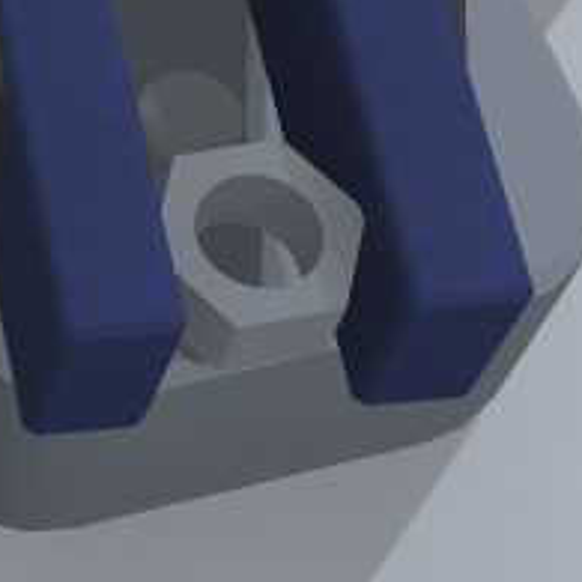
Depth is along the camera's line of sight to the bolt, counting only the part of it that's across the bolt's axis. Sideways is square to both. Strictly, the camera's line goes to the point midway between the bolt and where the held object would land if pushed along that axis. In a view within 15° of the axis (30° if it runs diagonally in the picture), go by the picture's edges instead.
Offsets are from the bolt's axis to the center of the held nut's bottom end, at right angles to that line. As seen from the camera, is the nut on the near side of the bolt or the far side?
near
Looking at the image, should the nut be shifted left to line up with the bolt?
Yes
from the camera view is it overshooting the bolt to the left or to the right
to the right
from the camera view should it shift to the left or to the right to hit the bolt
to the left
